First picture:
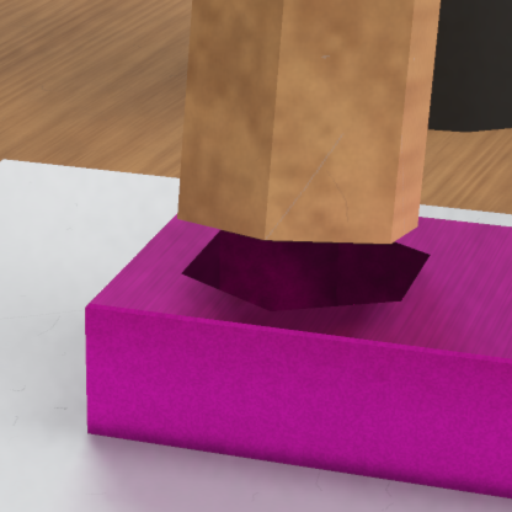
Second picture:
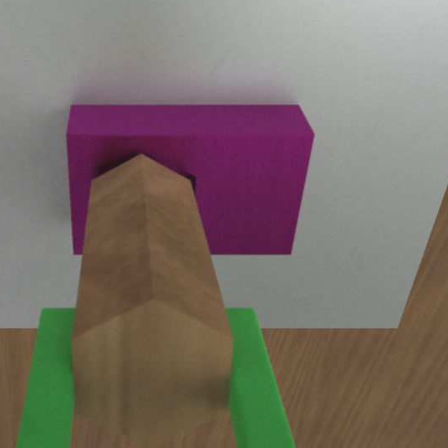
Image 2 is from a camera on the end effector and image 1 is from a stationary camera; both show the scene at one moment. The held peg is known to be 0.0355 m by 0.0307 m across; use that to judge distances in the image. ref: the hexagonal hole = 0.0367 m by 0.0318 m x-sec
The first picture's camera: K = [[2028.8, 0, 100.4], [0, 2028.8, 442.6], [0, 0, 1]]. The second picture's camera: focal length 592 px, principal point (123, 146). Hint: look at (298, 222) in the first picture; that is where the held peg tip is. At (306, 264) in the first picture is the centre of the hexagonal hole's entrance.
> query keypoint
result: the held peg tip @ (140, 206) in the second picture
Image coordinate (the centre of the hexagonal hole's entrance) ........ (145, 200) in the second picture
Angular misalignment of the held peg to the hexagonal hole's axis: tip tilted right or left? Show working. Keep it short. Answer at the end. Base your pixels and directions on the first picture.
Tip at (298, 222)
20 mm back along its center line: (310, 81)
If it were straight, that would be at (302, 86)
The difference has a component of 7.9 px right
At about 7.22 px/mm, that's 7.9 / 7.22 = 1.1 mm
Its rear end leans asin(1.1 / 20) = 3° that way, so its tip points left
Answer: Left
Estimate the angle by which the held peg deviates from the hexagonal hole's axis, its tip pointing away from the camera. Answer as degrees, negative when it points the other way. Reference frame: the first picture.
-11
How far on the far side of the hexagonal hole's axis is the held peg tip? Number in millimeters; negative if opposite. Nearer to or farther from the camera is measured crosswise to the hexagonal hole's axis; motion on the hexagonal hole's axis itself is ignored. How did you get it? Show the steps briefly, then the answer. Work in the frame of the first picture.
The first picture: tip at (298, 222), hexagonal hole at (306, 264)
The second picture: tip at (140, 206), hexagonal hole at (145, 200)
Let g be the gap along the axis, d the offset away from the first picture's camera, and s the offset to the right in the first picture
s ≈ -1.4 mm
In the first picture it looks 5.8 mm out along the axis: 0.93 g + 0.37 d = 5.8
In the second picture it looks 1.8 mm out along the axis: 0.6 g - 0.78 d - 0.16 s = 1.8
Solving: g = 5.4 mm, d = 2.1 mm
Answer: 2.1
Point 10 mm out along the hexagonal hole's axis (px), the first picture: (308, 197)
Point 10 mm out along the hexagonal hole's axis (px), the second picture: (146, 219)
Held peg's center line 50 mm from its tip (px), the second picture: (146, 297)
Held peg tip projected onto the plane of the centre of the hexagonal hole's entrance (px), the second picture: (140, 196)
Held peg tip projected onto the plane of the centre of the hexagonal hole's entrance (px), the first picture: (297, 258)
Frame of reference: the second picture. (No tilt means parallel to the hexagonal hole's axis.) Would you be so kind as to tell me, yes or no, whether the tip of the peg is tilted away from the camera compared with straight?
Yes
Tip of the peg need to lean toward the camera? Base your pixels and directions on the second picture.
Yes
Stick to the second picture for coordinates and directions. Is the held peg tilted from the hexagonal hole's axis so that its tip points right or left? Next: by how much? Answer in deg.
Left, 1 deg
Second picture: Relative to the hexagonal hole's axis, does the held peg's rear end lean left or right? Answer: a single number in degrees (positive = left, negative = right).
-1
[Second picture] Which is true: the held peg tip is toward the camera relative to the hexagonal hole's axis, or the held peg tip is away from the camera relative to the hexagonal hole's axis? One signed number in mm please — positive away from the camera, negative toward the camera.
-1.8
